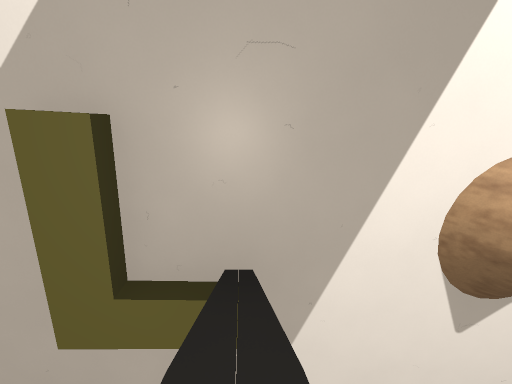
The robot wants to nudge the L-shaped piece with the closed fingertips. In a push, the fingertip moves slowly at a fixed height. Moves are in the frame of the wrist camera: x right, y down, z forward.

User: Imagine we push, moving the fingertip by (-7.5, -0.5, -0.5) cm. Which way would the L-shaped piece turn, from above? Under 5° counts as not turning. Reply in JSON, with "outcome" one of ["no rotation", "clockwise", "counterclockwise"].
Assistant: {"outcome": "no rotation"}
